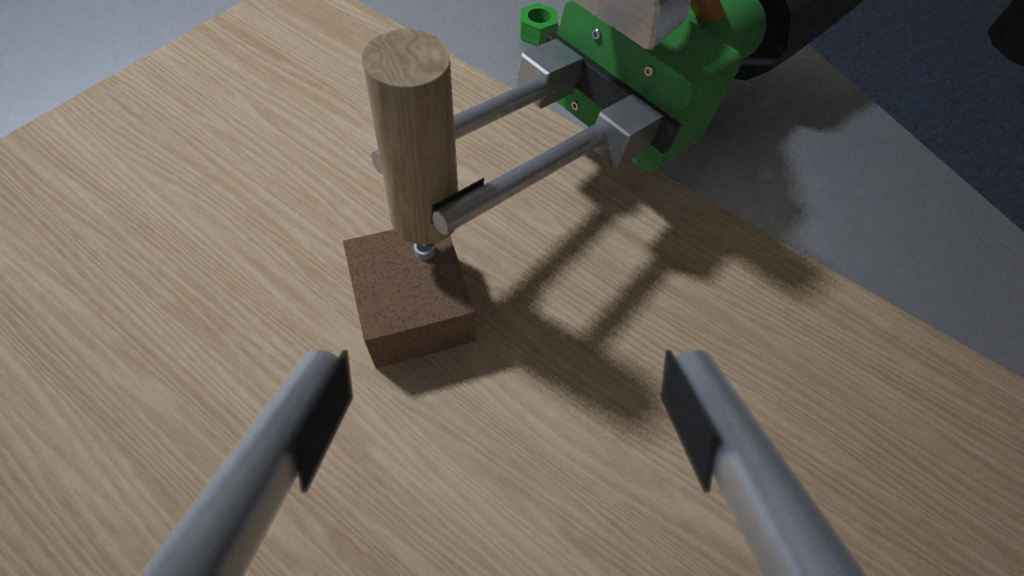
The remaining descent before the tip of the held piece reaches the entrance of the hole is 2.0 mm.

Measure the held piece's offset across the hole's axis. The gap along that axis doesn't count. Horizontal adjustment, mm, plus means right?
-2 mm

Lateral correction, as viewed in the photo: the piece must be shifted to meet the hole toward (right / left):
Left

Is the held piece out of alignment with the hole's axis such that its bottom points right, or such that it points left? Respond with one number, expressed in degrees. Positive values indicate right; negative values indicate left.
0

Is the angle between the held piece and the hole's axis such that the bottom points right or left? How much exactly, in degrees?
0°

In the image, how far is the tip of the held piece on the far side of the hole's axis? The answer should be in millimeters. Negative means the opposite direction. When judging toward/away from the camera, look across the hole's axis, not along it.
0

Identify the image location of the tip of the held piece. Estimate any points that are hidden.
x=428, y=242

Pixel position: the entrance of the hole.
x=424, y=245

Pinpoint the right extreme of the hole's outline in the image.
x=431, y=244

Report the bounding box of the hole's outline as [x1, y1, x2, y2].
[416, 239, 431, 252]

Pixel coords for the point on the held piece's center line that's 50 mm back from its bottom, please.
x=419, y=169

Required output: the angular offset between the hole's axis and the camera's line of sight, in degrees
34°

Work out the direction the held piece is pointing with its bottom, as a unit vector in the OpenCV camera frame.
[-0.06, 0.50, 0.87]

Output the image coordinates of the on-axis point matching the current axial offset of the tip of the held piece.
x=423, y=243

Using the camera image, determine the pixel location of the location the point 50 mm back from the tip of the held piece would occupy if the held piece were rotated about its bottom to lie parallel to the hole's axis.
x=419, y=170

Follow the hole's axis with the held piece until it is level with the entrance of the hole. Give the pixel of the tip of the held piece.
x=429, y=244
